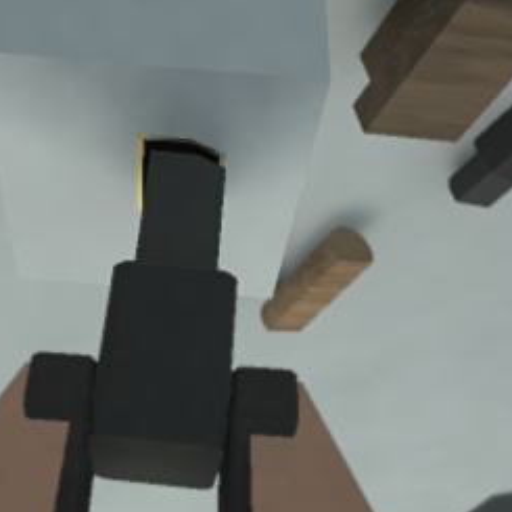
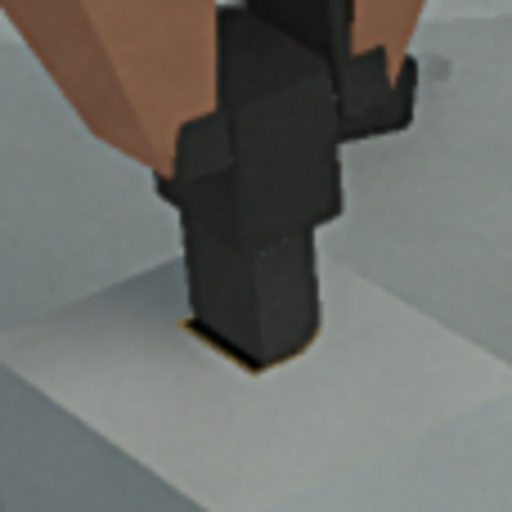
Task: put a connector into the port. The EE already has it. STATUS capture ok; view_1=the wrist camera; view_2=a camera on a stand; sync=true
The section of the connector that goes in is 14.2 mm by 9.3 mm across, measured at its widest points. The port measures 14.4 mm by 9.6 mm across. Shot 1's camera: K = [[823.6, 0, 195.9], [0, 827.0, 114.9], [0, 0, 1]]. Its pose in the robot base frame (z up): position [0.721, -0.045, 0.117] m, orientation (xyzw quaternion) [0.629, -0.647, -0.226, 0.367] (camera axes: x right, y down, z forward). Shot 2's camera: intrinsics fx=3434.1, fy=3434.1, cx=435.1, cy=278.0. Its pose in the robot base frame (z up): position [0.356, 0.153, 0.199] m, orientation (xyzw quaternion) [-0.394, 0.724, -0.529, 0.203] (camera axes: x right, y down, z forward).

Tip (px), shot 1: (186, 183)
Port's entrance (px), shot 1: (179, 176)
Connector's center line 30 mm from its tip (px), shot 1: (159, 424)
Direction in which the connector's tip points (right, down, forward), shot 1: [0.09, -0.80, 0.59]
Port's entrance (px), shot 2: (253, 331)
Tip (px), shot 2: (261, 323)
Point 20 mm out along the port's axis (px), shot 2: (234, 172)
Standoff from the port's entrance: 1 mm
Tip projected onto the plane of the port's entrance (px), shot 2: (262, 329)
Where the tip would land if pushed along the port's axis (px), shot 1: (187, 179)
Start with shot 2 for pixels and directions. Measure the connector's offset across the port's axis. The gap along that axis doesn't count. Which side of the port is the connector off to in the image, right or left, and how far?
Right, 1 mm
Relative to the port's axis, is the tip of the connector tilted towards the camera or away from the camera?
Away
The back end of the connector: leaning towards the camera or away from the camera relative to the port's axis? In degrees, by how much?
Towards, 4°
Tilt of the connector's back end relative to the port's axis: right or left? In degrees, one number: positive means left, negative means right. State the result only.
-1
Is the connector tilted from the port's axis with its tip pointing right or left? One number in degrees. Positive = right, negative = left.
-1
